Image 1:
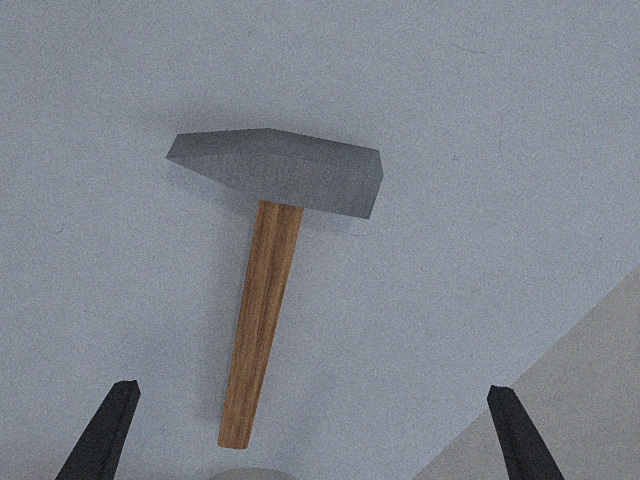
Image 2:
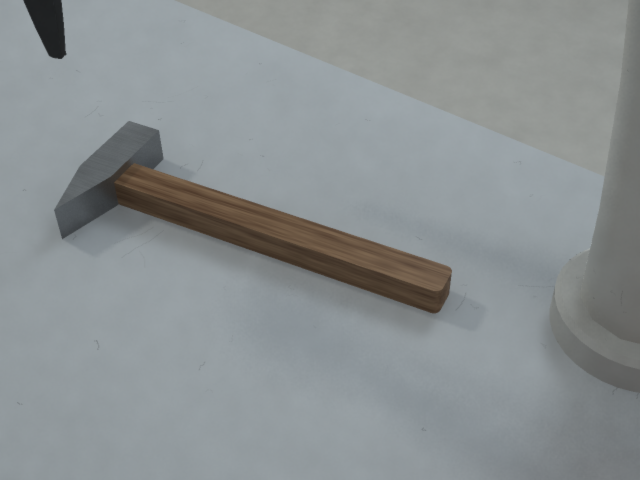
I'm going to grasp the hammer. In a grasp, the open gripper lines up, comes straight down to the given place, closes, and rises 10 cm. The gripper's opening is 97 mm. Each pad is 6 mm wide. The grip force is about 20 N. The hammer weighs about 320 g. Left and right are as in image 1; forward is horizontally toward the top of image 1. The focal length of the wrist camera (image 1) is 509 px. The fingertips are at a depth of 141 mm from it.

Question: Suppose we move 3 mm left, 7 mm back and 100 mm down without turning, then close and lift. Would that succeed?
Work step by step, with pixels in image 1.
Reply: Open fingertips: [201, 207] and [419, 211]
Their height above the table: 19 mm
Way in: clear.
The fingers overlap it by 4 mm from their tips.
They meet a corner or a slope.
That's too steep for friction to hold.
Answer: No.

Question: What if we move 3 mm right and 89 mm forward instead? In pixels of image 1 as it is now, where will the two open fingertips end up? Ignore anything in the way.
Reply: [42, 60] and [607, 70]

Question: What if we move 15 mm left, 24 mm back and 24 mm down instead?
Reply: [131, 371] and [414, 376]
